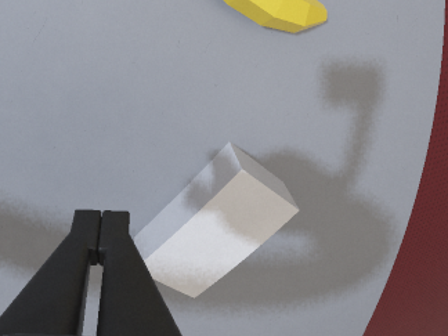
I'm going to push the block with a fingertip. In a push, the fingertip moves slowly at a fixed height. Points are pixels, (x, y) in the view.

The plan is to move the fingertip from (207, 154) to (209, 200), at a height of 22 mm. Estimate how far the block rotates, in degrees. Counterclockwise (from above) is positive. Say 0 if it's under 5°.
-16
